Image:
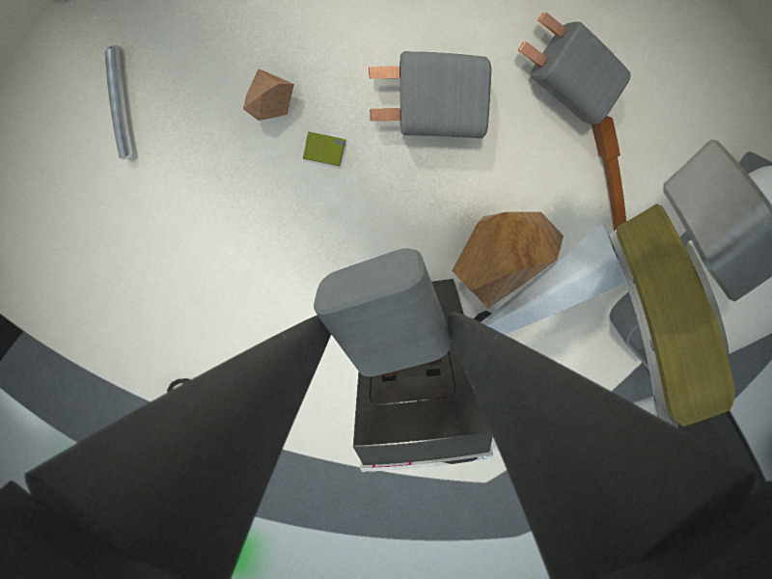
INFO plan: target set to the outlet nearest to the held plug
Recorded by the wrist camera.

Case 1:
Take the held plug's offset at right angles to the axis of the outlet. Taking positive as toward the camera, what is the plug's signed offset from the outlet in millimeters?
+1.8 mm
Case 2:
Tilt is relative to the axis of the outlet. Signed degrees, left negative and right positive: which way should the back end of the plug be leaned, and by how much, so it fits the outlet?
+12°
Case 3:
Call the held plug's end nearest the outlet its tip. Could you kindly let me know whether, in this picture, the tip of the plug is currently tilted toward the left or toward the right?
The tip is tilted toward the right.
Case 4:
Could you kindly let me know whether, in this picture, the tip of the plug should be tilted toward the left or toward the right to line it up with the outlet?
The tip should be tilted toward the left.
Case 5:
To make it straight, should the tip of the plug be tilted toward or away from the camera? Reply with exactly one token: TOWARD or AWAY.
TOWARD
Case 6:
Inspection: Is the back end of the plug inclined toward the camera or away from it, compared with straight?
The back end is inclined 2° toward the camera.
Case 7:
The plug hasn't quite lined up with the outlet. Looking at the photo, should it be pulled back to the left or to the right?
It should be pulled back to the left.
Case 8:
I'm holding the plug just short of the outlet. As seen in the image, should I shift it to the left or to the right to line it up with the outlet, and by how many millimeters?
To the left, 1.8 mm
